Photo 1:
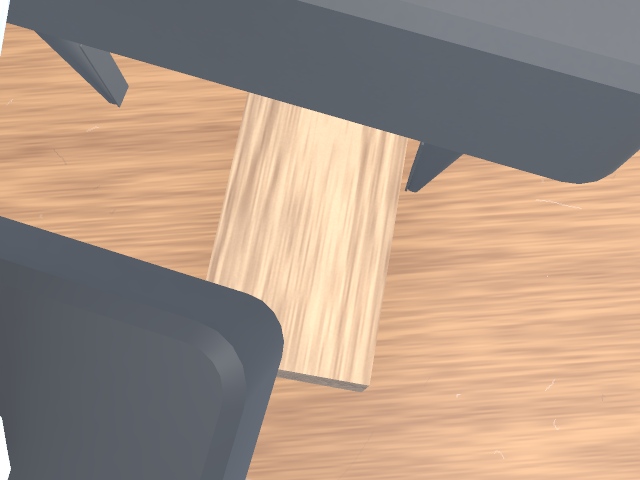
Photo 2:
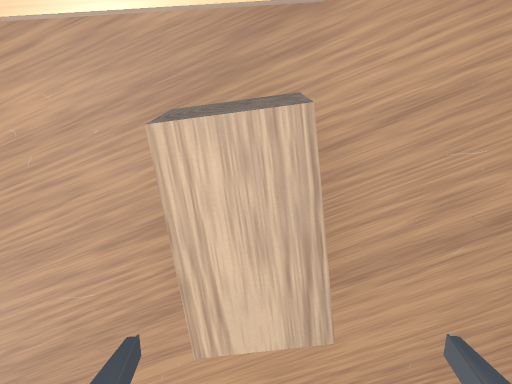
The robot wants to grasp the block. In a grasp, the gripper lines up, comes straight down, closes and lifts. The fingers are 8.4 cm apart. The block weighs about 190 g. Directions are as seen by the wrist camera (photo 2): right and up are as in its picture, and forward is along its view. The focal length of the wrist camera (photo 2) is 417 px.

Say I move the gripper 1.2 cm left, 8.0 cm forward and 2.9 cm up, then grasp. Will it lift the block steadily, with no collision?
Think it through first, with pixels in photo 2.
Open fingertips: (162, 219) and (342, 219)
Their height above the table: 1.9 cm
Way in: clear.
The fingers overlap it by 3.1 cm from their tips.
Width at the pads: 6.2 cm
Once gripped, the pads press on it about 5° from head-on.
Weight: about 190 g
Center of mass: (249, 220), 0.3 cm horizontally from the middle of where it's gripped
The pads can hold that.
Answer: Yes

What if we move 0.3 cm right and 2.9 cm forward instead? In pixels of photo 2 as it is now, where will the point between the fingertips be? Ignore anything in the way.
(293, 312)

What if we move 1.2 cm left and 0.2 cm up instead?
(247, 335)

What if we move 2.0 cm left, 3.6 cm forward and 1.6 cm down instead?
(228, 352)
